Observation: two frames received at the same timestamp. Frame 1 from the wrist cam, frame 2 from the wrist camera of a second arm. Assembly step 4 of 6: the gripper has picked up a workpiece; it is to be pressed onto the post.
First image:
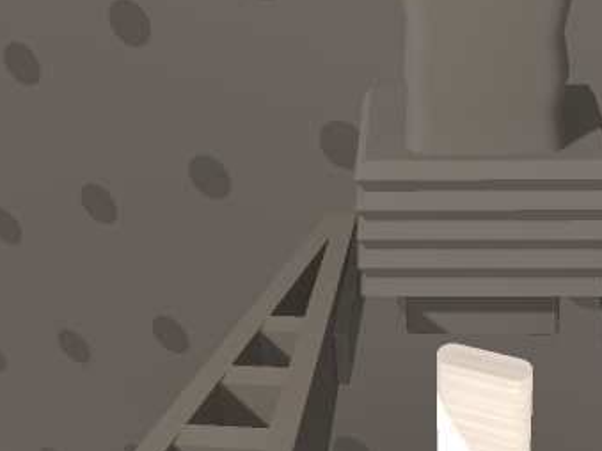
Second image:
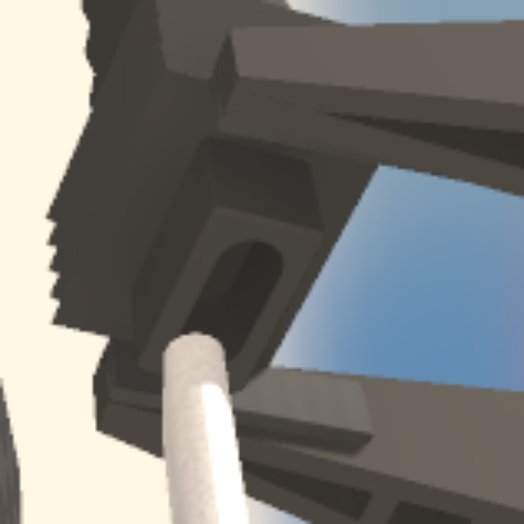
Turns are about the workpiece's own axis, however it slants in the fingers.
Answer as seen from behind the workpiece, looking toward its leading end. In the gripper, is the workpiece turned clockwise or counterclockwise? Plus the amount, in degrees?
counterclockwise, 3°

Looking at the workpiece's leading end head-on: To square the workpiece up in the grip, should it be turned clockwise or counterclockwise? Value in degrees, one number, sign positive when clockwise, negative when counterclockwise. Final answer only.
-3

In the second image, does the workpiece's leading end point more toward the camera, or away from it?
toward

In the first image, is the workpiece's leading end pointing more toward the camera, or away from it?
away

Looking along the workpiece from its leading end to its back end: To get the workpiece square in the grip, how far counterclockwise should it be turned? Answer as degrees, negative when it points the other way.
3

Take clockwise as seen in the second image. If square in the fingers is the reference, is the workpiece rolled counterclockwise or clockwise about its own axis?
clockwise
